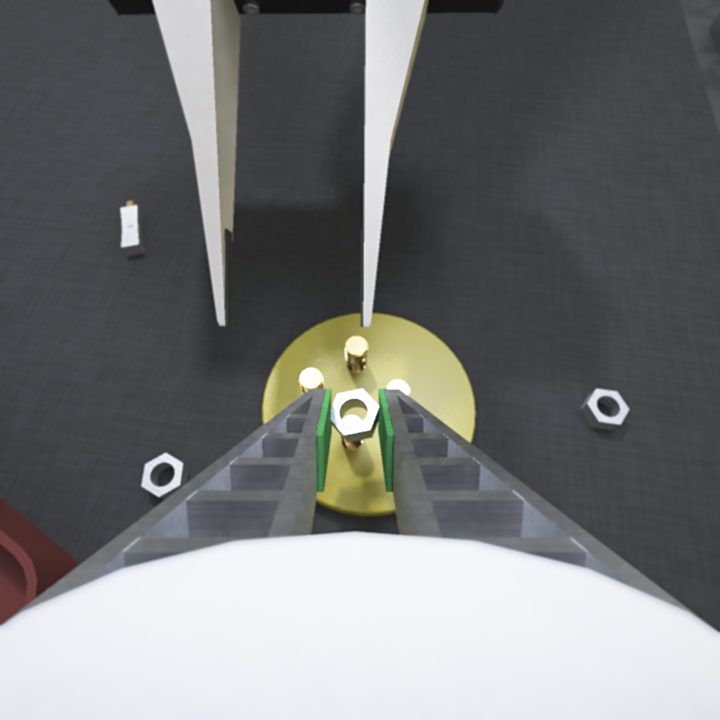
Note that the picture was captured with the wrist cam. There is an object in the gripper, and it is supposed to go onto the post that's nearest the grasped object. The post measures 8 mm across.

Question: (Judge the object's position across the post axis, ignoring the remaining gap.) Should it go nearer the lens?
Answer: No
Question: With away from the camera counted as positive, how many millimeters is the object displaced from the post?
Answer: -2.4 mm
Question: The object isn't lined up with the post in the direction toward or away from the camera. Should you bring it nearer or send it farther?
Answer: Farther
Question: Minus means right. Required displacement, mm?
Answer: 1.5 mm
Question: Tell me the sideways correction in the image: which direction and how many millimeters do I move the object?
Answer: Left, 1.5 mm
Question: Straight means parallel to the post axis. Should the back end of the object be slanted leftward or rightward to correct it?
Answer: It should be slanted rightward.
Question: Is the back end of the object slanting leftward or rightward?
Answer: It slants leftward.
